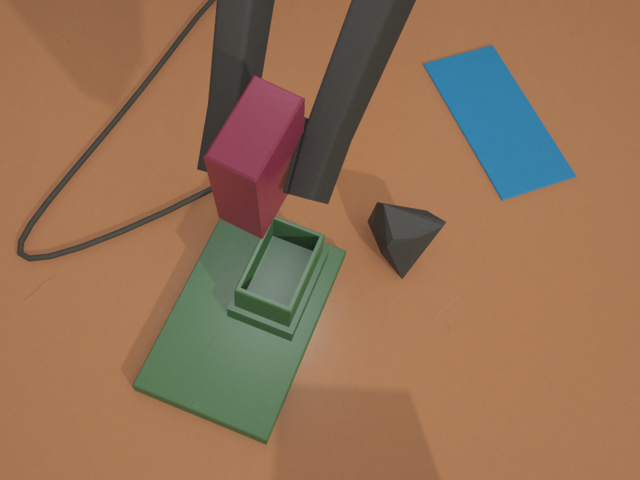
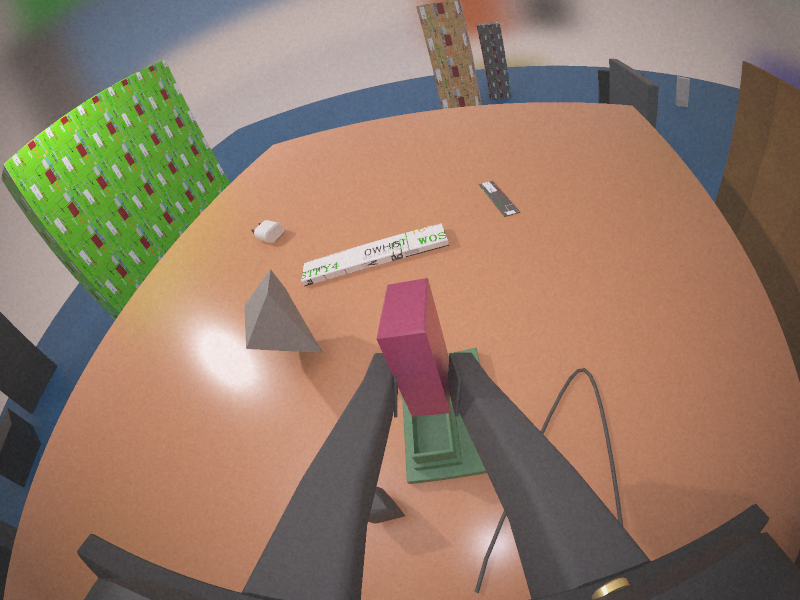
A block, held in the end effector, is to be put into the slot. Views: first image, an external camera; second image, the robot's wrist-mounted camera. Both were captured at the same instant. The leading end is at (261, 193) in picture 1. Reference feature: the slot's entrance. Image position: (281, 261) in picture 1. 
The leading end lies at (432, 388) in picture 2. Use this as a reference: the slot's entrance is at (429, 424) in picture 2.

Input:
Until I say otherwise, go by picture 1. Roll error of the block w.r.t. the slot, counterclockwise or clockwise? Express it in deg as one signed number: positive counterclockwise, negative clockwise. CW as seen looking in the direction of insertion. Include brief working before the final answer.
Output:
Across its leading end, its midline runs from (242, 183) to (281, 202)
Matched to the slot, that would run from (241, 185) to (282, 201)
So it's rolled about 5° clockwise
Final answer: -5
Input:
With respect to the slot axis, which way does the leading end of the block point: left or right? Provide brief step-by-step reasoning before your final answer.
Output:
Leading end at (261, 193)
30 mm back along its center line: (257, 149)
If it were straight, that would be at (263, 134)
The difference has a component of 5.5 px left
At about 3.79 px/mm, that's 5.5 / 3.79 = 1.5 mm
Its top leans asin(1.5 / 30) = 3° that way, so its leading end points right
Final answer: Right
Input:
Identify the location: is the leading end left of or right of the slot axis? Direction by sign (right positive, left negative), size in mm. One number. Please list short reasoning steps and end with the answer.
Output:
Leading end at (261, 193), slot at (281, 261)
Gap along the axis ≈ 38.8 mm
Pushed straight in, it lands at (259, 252)
Its miss has a component of 22.2 px left
Scale that way ≈ 2.92 px/mm
Offset = 22.2 / 2.92 = 7.6 mm
Final answer: -7.6
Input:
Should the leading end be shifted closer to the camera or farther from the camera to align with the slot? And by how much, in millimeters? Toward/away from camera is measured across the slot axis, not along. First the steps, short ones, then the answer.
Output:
Picture 1: leading end at (261, 193), slot at (281, 261)
Picture 2: leading end at (432, 388), slot at (429, 424)
Let g be the gap along the axis, d the offset away from picture 1's camera, and s the offset to the right in picture 1
s ≈ -7.6 mm
In picture 1 it looks 19.9 mm out along the axis: 0.45 g + 0.89 d + 0.03 s = 19.9
In picture 2 it looks 12.3 mm out along the axis: 0.39 g - 0.92 d + 0.01 s = 12.3
Solving: g = 38.8 mm, d = 3.0 mm
Final answer: 3.0 mm closer
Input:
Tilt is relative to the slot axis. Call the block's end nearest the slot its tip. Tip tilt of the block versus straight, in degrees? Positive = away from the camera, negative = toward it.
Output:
+9°
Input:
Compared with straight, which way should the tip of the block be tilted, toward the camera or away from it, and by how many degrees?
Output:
Toward the camera, 9°
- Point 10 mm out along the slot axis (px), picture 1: (282, 248)
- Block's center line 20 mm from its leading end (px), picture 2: (420, 355)
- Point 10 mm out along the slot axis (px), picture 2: (425, 417)
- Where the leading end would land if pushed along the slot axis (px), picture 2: (445, 422)
